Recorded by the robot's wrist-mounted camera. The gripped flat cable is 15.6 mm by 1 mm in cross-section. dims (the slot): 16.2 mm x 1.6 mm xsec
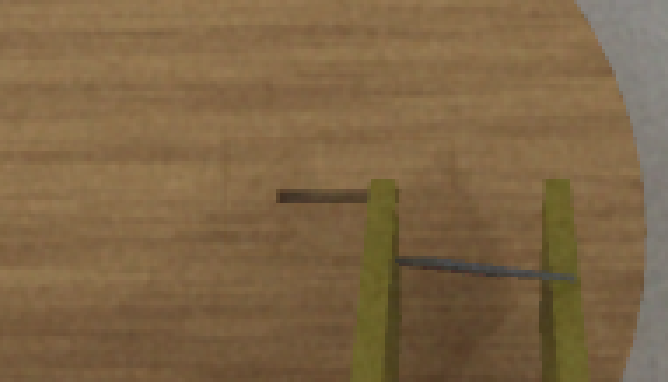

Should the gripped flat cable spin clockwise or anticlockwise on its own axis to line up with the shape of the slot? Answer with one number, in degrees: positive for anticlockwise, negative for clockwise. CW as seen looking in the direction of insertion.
7

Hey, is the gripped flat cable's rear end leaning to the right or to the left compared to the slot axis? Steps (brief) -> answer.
Tip at (423, 265)
30 mm back along its center line: (486, 269)
If it were straight, that would be at (414, 272)
The difference has a component of 72.1 px to the right
At about 9.1 px/mm, that's 72.1 / 9.1 = 7.9 mm
Its rear end leans asin(7.9 / 30) = 15° that way, so its tip points to the left
Answer: right

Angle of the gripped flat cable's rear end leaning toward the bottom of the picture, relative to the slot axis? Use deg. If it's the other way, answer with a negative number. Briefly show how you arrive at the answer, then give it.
Tip at (423, 265)
30 mm back along its center line: (486, 269)
If it were straight, that would be at (414, 272)
The difference has a component of 3.2 px toward the top of the picture
At about 9.22 px/mm, that's 3.2 / 9.22 = 0.3 mm
Its rear end leans asin(0.3 / 30) = 1° that way, so its tip points toward the bottom of the picture
Answer: -1

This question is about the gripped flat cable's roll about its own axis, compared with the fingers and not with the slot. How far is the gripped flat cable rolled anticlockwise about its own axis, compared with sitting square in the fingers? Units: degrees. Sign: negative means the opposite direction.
-7

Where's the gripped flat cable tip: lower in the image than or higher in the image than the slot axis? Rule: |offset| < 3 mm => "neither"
lower

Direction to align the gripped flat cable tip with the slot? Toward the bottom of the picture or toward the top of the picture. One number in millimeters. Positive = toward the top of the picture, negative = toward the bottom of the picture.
9.0

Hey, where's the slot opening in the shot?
(338, 196)

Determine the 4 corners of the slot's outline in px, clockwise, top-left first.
(277, 190), (399, 190), (399, 202), (277, 202)

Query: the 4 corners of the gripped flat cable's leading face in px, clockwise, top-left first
(365, 254), (480, 268), (479, 276), (364, 262)

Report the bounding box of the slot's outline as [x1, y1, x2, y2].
[277, 190, 399, 202]

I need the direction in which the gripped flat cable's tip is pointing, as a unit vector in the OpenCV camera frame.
[-0.26, 0.13, 0.96]

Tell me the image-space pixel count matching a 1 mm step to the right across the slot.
7.5

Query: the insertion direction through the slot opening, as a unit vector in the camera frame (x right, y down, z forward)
[0.00, 0.12, 0.99]

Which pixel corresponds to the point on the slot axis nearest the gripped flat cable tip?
(336, 196)

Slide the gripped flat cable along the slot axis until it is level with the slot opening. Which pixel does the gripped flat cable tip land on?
(423, 265)
